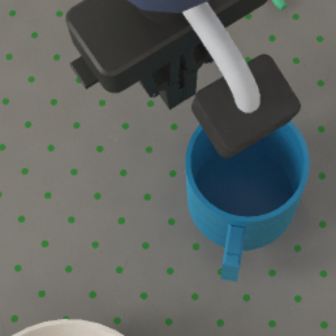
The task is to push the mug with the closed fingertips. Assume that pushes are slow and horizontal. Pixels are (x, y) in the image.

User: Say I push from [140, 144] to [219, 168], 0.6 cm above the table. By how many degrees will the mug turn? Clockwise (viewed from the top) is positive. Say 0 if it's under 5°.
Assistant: 24
